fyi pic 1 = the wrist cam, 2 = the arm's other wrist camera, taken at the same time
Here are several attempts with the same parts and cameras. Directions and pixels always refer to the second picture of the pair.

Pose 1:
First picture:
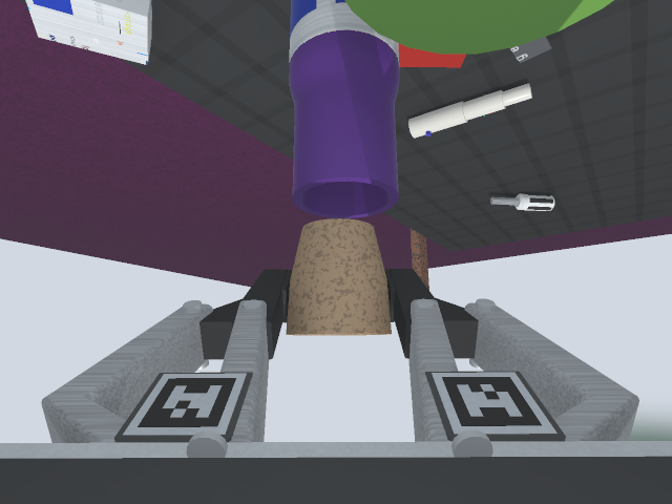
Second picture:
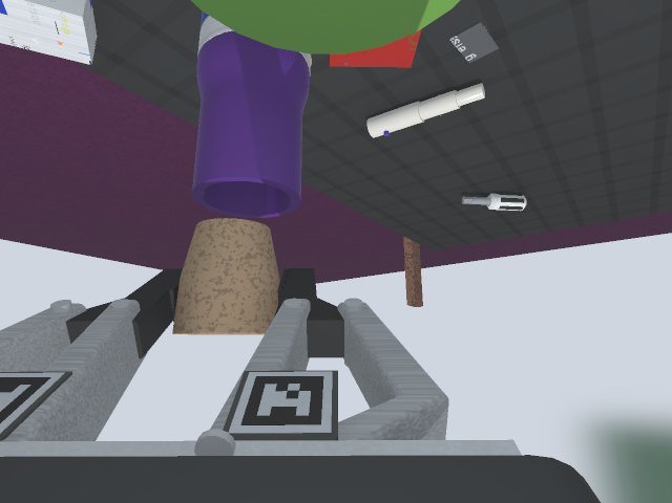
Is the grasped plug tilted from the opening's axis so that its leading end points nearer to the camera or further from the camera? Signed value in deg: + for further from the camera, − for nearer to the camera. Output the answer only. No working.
-3
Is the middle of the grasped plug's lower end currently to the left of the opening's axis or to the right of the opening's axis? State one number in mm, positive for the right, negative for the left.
-4

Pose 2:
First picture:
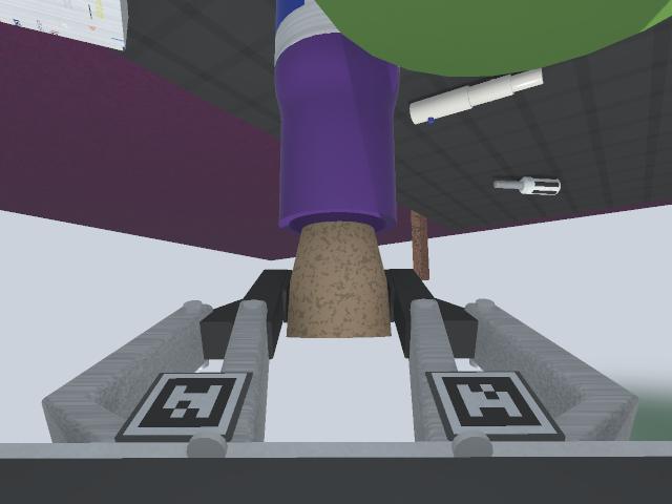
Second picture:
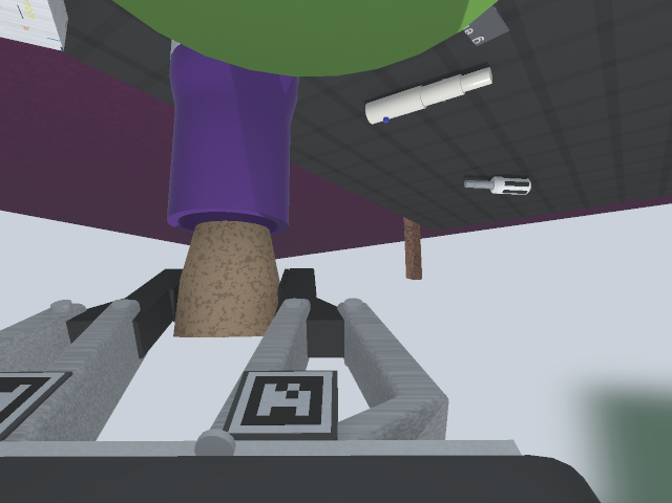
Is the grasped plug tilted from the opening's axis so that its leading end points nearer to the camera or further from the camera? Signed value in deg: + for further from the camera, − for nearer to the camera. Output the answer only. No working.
-1
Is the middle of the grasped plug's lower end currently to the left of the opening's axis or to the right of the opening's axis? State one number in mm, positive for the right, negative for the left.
+1

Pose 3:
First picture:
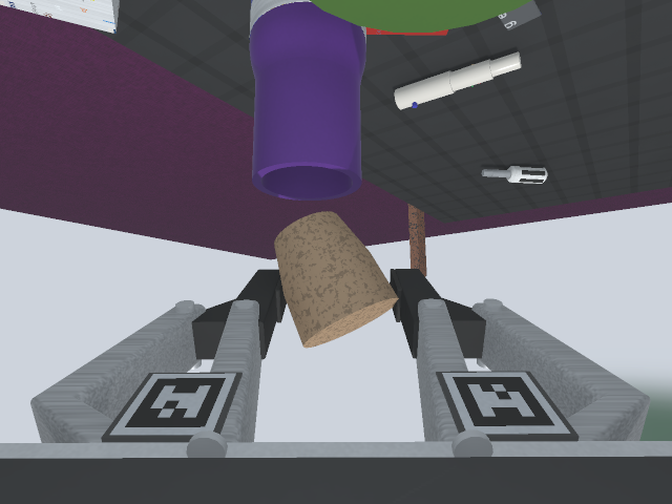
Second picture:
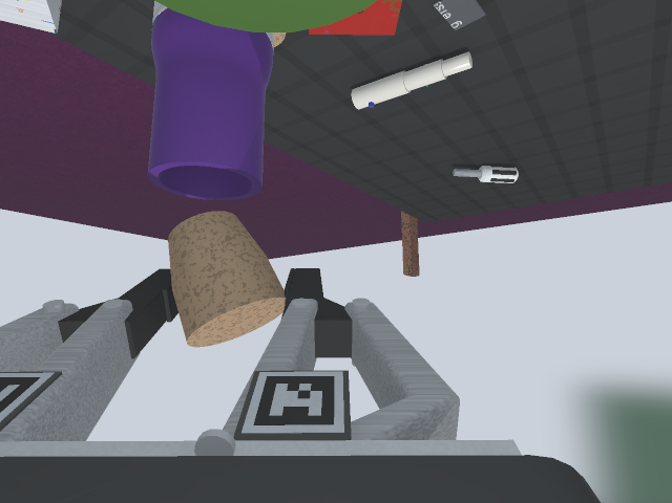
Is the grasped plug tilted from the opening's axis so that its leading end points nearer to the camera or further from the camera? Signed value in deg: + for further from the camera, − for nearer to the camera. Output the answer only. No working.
+17
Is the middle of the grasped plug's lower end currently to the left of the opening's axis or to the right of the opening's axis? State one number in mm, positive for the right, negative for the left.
0

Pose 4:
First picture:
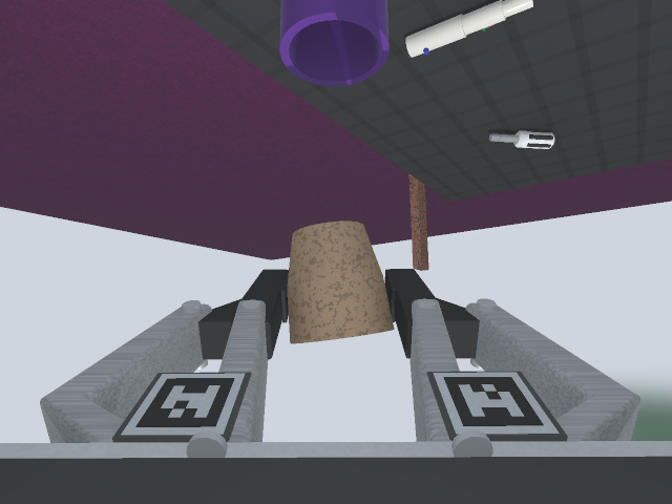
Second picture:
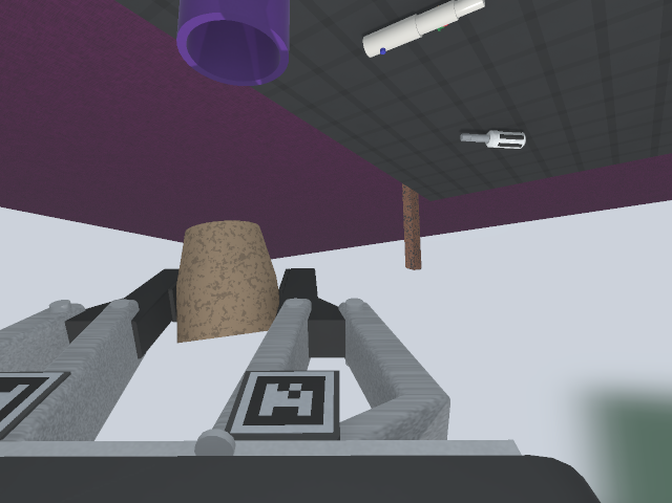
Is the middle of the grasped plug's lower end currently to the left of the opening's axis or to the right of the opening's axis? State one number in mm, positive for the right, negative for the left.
-1

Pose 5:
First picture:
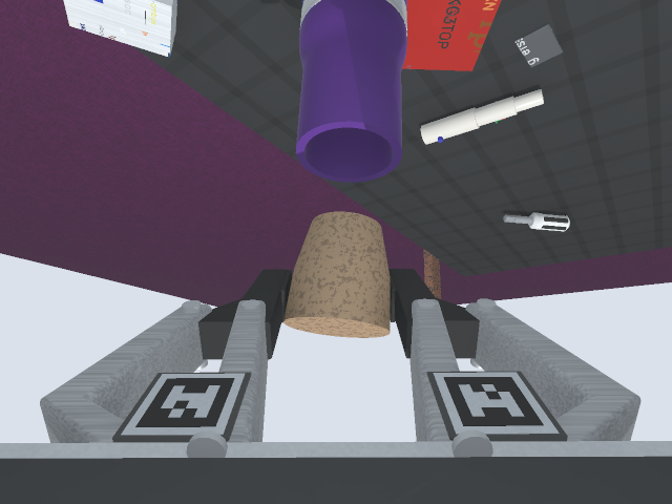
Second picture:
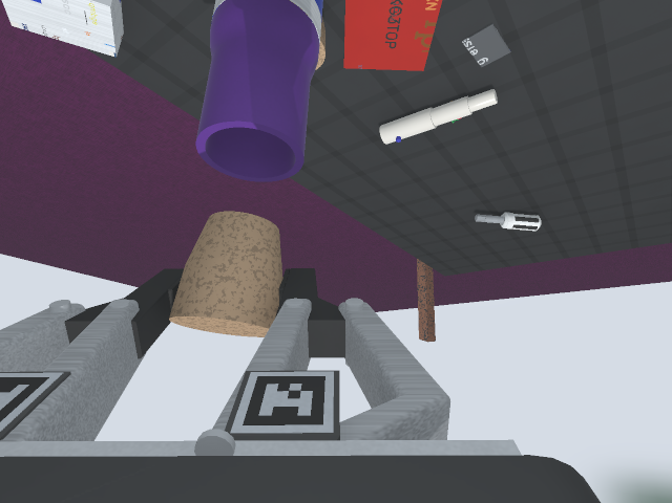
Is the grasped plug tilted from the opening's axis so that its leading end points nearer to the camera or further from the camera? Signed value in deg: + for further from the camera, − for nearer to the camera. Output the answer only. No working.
-1
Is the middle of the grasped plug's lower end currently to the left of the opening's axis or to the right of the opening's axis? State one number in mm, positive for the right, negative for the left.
+1

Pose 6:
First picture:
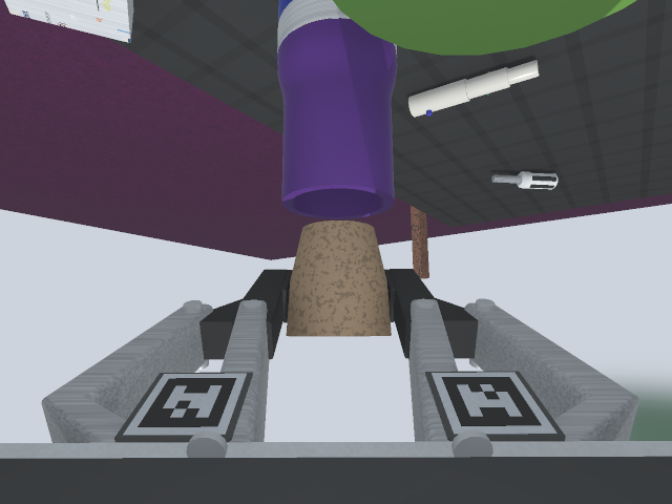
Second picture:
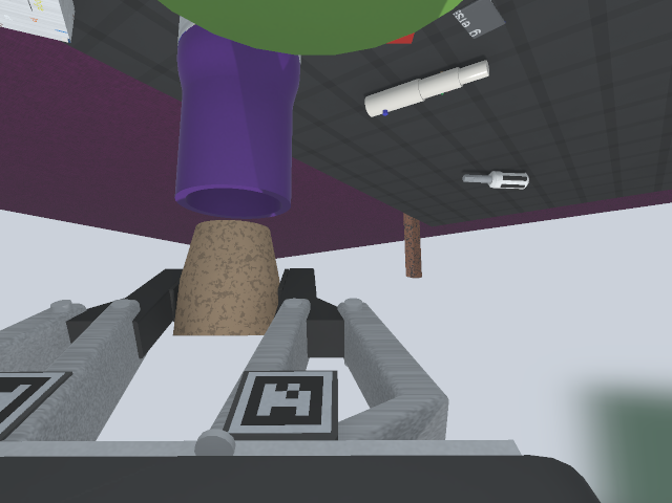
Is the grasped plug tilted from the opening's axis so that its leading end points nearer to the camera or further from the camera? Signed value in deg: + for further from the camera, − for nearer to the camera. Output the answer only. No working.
0
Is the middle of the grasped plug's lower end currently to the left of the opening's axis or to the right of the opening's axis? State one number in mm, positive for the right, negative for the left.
0
